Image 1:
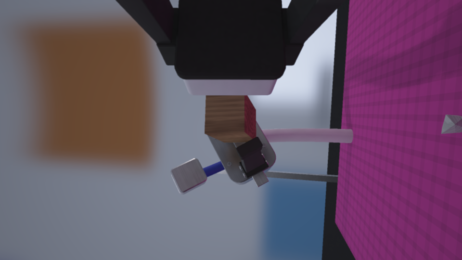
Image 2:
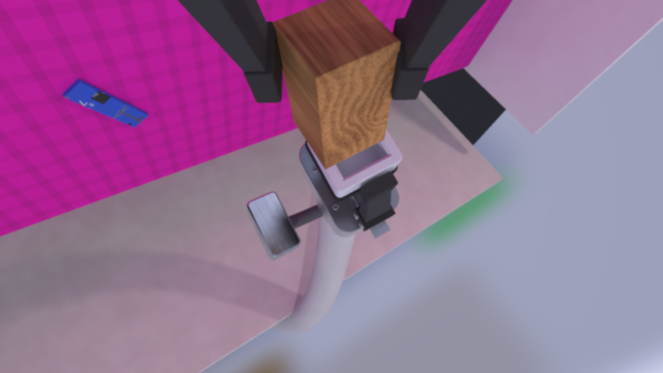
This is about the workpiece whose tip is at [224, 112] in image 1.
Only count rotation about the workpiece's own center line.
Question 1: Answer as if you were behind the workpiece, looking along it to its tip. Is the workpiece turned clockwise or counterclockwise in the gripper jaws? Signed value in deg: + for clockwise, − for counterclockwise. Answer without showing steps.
-29.3
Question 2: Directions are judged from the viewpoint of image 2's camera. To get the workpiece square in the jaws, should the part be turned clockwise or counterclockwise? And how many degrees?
Clockwise, 29.3°
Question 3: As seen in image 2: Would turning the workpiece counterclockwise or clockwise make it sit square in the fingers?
Clockwise
